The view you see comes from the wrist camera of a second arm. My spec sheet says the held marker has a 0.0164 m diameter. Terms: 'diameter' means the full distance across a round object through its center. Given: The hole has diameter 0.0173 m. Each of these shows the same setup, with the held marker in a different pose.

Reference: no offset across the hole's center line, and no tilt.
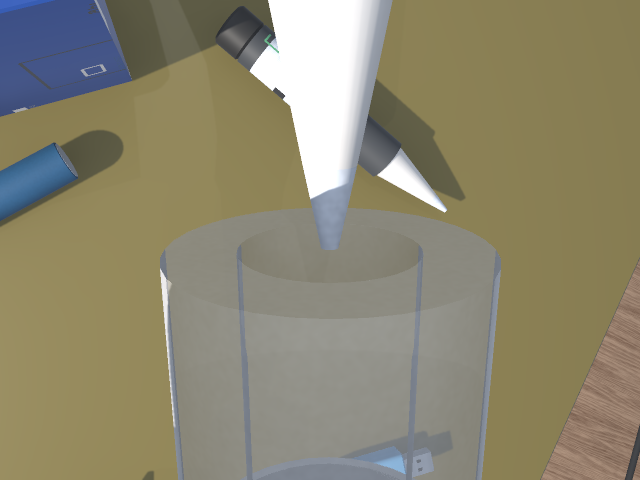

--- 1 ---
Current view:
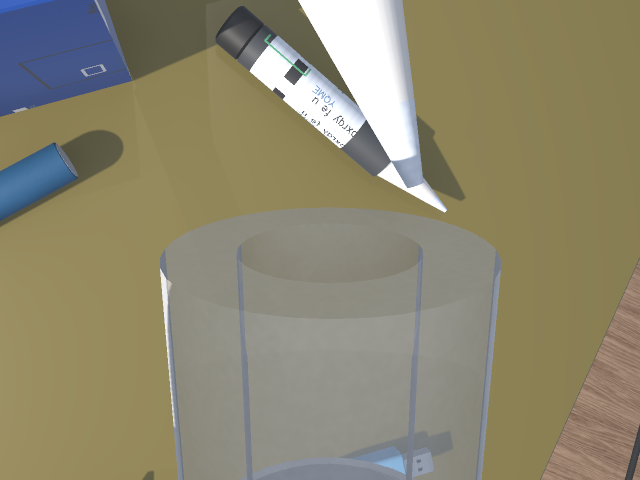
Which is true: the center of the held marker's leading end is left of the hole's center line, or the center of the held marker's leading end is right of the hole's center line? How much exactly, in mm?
right, 7.9 mm
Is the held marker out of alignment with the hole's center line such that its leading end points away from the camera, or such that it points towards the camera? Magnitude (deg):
towards, 7°
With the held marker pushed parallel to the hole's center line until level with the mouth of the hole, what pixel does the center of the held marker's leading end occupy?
[412, 237]
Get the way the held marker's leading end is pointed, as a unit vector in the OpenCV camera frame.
[0.34, 0.93, 0.14]

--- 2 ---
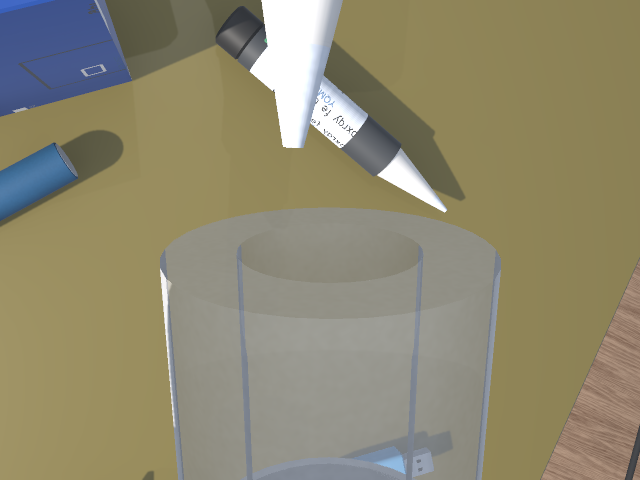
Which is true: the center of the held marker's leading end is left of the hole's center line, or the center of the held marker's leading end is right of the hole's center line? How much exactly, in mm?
left, 3.1 mm
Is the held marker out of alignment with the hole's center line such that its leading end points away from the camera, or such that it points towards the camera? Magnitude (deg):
towards, 7°
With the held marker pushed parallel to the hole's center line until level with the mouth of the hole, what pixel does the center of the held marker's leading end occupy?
[295, 268]
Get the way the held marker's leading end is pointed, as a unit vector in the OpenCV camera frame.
[-0.07, 0.98, 0.18]
